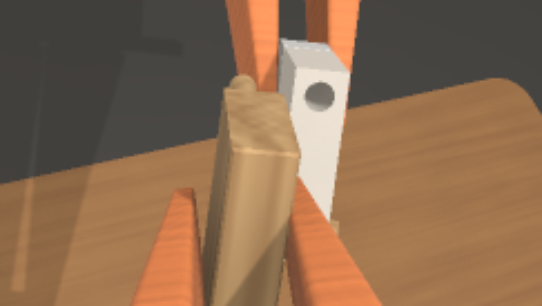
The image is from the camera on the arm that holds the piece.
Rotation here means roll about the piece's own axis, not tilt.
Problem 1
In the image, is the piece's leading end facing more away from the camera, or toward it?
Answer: Away
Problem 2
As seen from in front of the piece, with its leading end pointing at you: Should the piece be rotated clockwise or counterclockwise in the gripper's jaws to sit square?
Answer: Clockwise
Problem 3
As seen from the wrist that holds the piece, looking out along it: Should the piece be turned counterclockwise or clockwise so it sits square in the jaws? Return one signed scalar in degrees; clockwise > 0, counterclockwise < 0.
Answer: -12
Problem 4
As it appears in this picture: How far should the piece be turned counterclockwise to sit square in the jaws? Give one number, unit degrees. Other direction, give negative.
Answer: 12
